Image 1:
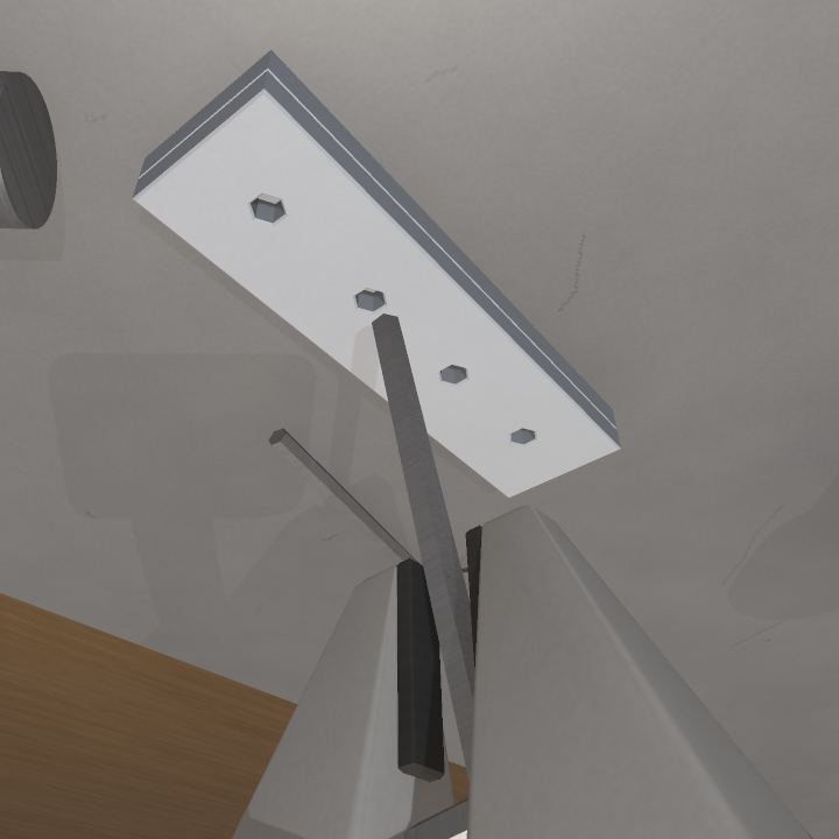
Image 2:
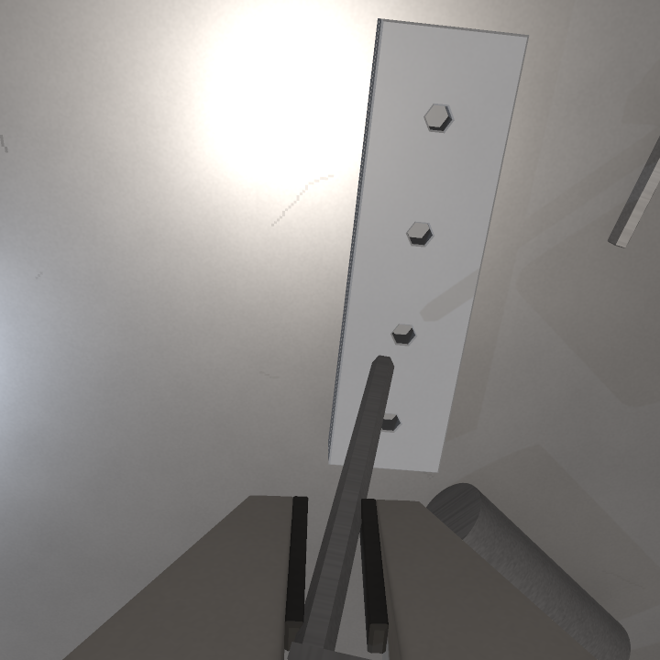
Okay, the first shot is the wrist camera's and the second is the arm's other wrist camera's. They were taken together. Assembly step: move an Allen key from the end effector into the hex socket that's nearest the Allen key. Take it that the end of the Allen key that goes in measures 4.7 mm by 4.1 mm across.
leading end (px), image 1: (385, 324)
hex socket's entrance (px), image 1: (370, 301)
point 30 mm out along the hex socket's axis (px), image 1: (367, 446)
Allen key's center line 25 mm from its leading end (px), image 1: (412, 439)
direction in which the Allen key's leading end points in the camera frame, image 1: [-0.17, -0.68, 0.72]
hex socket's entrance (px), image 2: (403, 335)
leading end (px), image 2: (383, 364)
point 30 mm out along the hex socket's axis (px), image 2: (421, 407)
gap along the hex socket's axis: 10 mm
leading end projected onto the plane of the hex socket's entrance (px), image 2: (379, 341)
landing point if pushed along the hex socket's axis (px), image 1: (386, 278)
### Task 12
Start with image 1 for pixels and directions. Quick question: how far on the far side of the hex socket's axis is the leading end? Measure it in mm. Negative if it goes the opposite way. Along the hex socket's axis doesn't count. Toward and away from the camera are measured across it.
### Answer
-5
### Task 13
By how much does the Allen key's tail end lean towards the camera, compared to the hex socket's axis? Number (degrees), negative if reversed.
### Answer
7
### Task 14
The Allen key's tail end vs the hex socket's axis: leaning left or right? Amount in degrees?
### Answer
8 degrees right
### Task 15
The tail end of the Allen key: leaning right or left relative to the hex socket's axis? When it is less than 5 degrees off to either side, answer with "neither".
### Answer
right
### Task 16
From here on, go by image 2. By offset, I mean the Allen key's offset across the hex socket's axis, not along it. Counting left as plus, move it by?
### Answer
-5 mm
